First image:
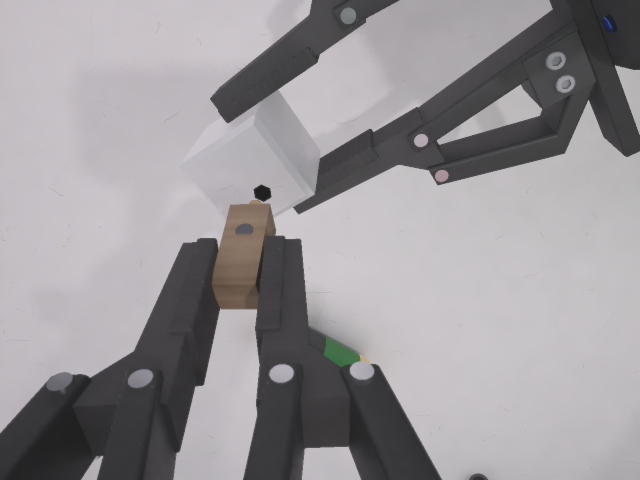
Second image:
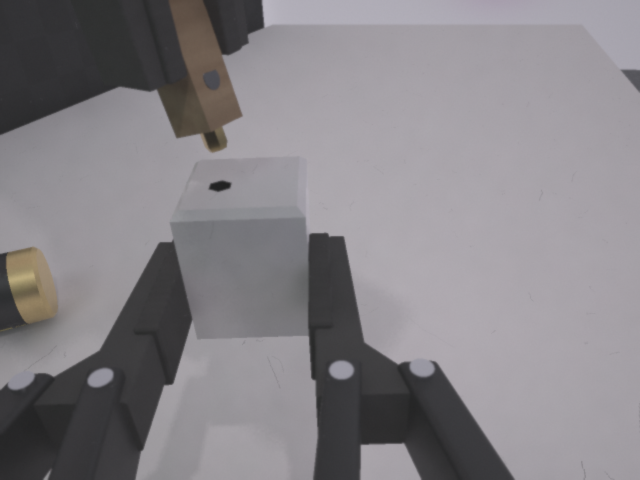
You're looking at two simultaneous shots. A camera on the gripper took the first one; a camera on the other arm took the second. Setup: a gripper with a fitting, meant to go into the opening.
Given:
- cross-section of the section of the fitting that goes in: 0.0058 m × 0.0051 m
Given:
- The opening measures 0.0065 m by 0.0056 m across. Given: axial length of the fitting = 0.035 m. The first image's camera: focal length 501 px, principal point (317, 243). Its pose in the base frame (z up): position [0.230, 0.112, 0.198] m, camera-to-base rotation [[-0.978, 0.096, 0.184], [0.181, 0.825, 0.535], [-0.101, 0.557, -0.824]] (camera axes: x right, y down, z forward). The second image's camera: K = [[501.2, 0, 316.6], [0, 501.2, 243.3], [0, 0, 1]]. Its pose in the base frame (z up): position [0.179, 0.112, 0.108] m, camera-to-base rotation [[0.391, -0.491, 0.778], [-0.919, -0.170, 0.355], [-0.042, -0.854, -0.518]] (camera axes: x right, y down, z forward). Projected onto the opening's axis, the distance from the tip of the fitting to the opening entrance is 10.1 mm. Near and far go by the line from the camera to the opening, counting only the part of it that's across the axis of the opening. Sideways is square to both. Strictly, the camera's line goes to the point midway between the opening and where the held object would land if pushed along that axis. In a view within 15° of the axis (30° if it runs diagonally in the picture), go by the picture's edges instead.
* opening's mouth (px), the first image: (262, 193)
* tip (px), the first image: (256, 204)
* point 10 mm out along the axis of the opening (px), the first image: (257, 207)
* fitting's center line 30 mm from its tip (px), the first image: (240, 282)
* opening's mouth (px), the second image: (220, 185)
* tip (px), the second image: (218, 149)
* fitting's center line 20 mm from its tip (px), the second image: (187, 66)
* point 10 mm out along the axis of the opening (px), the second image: (214, 149)
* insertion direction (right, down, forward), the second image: [0.04, 0.82, 0.56]
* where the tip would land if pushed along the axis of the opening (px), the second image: (224, 186)
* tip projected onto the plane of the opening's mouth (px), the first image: (261, 190)
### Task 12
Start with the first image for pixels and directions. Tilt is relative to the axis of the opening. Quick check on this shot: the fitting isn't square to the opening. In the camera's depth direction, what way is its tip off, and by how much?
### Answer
Toward the camera, 17°
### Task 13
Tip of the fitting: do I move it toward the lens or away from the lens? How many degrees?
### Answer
Away from the lens, 17°
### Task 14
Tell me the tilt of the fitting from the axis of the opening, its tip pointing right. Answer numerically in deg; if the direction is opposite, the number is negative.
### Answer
-5
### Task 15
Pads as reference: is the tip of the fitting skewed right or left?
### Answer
right
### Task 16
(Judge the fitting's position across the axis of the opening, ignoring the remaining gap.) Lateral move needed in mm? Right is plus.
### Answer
1 mm
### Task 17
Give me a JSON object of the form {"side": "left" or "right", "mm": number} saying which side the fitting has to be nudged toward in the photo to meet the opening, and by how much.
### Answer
{"side": "right", "mm": 1}
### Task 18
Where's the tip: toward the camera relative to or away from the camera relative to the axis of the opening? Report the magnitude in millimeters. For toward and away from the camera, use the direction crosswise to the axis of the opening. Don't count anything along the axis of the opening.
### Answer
toward, 1 mm
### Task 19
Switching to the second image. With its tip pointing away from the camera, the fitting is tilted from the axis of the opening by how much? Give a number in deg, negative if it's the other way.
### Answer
-13
